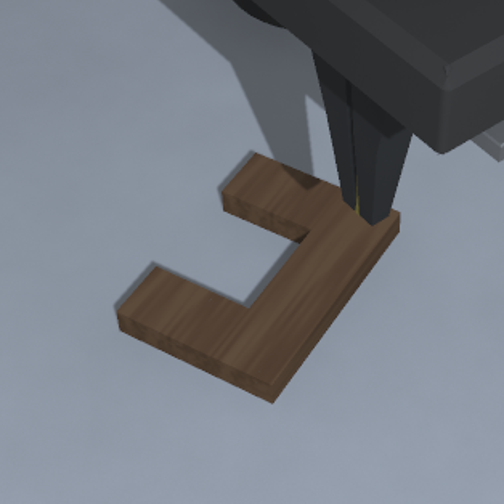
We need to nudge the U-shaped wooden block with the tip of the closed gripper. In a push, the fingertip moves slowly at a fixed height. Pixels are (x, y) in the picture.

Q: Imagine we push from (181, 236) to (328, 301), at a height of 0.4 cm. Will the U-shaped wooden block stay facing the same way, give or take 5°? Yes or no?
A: Yes
